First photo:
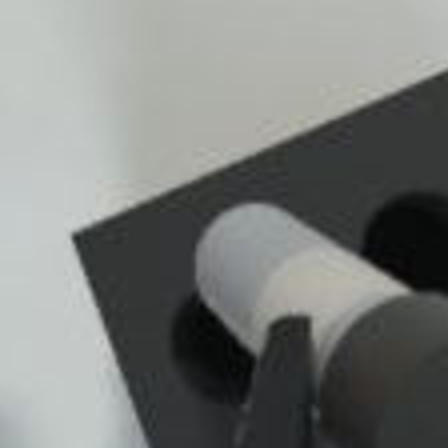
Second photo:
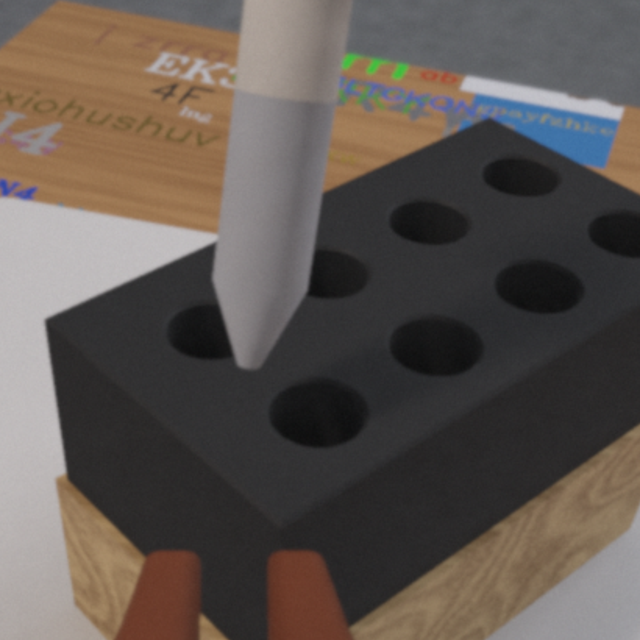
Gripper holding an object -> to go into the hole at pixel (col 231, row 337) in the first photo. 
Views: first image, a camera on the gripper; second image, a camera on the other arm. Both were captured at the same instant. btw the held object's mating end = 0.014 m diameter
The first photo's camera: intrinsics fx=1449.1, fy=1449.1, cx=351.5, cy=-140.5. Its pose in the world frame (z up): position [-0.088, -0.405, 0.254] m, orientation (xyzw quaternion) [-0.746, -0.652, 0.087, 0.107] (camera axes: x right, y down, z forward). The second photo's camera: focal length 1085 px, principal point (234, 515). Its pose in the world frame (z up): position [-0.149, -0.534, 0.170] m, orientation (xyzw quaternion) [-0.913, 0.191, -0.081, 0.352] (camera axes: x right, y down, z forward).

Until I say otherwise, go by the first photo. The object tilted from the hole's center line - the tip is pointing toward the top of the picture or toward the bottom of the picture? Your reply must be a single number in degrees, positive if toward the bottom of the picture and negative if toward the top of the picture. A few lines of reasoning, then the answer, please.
Tip at (227, 242)
50 mm back along its center line: (355, 347)
If it were straight, that would be at (188, 232)
The difference has a component of 114.6 px toward the bottom of the picture
At about 11.13 px/mm, that's 114.6 / 11.13 = 10.3 mm
Its rear end leans asin(10.3 / 50) = 12° that way, so its tip points toward the top of the picture
=> -12
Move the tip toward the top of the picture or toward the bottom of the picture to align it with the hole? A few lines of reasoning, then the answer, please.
Tip at (227, 242), hole at (231, 337)
Gap along the axis ≈ 12.2 mm
Pushed straight in, it lands at (233, 244)
Its miss has a component of 92.7 px toward the top of the picture
Scale that way ≈ 7.81 px/mm
Offset = 92.7 / 7.81 = 11.9 mm
=> Down
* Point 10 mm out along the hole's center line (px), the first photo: (226, 340)
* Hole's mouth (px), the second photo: (317, 411)
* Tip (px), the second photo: (248, 365)
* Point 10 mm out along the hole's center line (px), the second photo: (321, 363)
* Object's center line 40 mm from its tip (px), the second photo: (286, 85)
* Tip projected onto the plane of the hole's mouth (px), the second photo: (247, 424)
